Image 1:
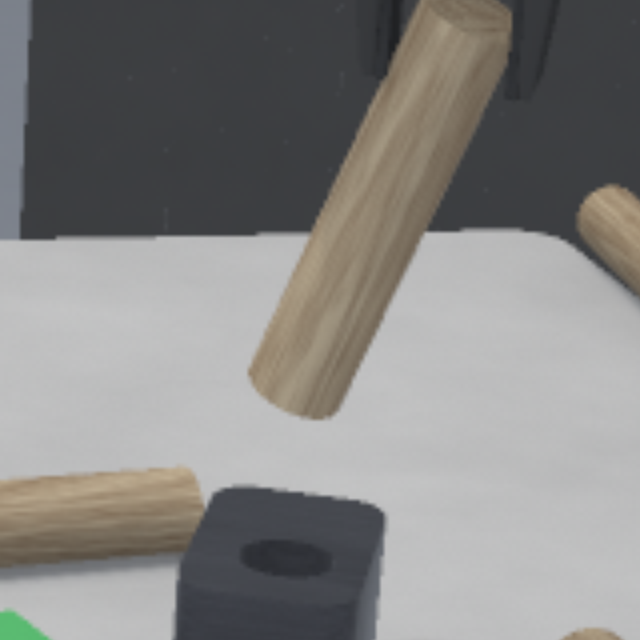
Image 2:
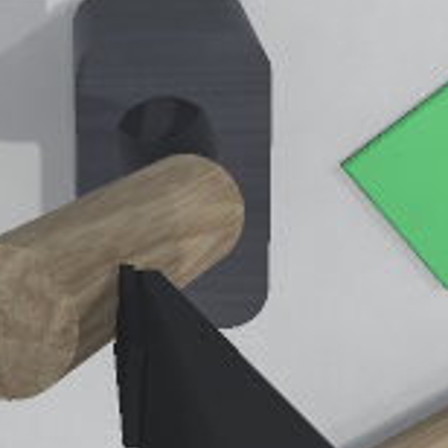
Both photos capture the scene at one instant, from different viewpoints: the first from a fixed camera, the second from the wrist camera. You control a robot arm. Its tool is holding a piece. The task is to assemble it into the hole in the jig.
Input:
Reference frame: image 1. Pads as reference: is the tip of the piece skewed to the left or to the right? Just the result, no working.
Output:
left

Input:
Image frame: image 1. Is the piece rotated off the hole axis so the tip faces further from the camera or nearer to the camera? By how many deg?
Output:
further, 12.9°

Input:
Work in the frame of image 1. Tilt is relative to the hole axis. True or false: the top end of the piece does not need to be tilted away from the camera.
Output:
False

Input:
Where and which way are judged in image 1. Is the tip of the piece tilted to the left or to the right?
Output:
The tip is tilted to the left.

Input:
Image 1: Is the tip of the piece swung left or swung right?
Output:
It's swung left.
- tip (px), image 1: (294, 387)
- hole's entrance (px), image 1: (286, 558)
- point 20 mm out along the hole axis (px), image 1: (296, 443)
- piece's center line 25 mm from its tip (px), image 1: (353, 263)
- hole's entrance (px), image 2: (165, 146)
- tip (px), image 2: (187, 210)
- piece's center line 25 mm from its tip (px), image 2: (136, 241)
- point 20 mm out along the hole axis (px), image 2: (174, 188)
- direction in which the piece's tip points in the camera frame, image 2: [0.40, -0.08, 0.91]
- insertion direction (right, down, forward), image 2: [0.07, -0.26, 0.96]
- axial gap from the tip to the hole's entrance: 29.4 mm
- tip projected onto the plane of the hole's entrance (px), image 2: (172, 146)
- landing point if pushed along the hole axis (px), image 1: (280, 557)
